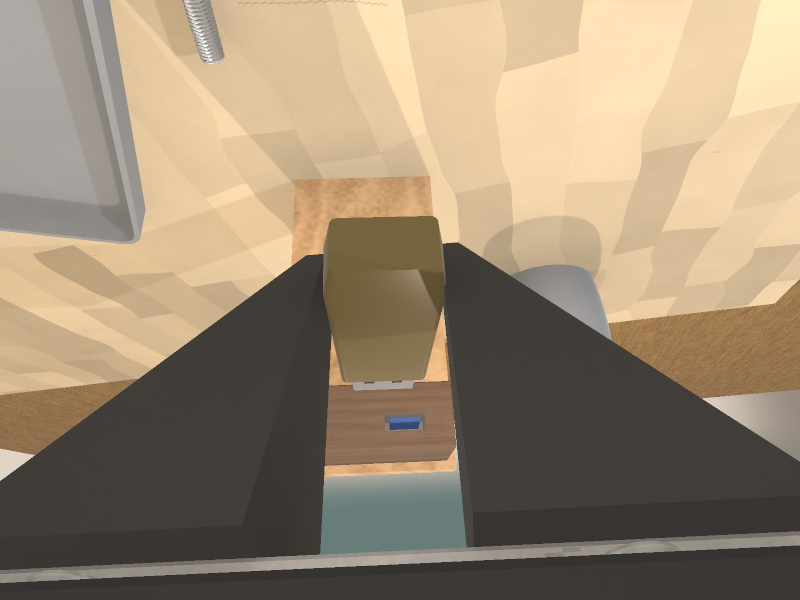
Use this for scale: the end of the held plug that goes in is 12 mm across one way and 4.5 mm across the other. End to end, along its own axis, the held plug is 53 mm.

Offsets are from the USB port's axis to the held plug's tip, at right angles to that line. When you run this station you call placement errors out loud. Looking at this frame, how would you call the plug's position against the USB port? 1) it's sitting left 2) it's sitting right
1

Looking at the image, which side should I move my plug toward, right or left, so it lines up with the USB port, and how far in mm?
Right, 6.5 mm

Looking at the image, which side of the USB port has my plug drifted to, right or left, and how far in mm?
Left, 6.5 mm

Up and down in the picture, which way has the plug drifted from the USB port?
Down
